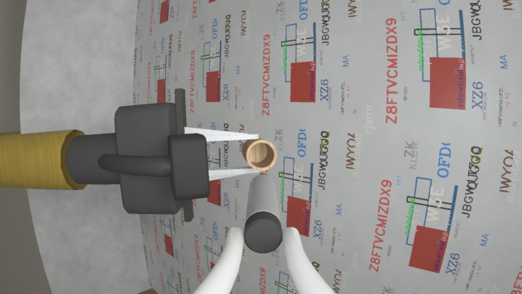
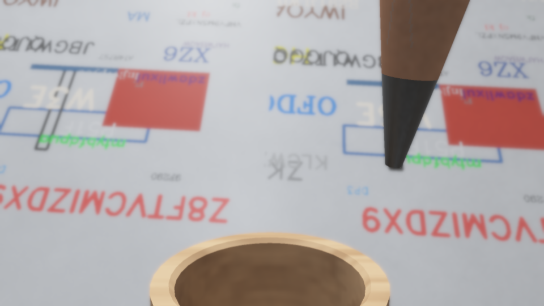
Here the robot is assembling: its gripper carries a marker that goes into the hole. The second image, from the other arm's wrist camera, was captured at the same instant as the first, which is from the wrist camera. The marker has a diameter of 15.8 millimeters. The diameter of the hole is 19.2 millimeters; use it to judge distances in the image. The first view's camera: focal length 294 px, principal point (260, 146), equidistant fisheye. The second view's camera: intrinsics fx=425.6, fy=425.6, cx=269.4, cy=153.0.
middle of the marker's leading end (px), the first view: (262, 173)
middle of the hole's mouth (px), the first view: (261, 155)
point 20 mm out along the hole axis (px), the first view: (266, 159)
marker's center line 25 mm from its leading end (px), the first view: (262, 183)
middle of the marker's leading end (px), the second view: (393, 165)
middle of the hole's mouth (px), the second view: (269, 274)
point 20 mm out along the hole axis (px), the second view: (269, 76)
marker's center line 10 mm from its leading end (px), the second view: (413, 54)
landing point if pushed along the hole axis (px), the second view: (386, 285)
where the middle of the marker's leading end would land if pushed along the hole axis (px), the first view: (259, 170)
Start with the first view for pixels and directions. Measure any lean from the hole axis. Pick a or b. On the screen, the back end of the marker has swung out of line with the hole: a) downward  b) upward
a
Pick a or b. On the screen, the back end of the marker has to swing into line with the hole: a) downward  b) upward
b
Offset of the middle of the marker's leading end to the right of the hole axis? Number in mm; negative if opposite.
-1.7
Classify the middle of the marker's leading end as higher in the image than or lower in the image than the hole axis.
lower
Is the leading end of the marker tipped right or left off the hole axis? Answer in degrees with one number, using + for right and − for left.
9.2
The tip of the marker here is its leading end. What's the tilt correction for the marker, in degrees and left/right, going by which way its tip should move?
9.2° left
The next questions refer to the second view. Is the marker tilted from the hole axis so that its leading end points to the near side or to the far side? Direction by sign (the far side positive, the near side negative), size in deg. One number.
8.7
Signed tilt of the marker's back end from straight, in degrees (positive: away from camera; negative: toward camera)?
-8.7°
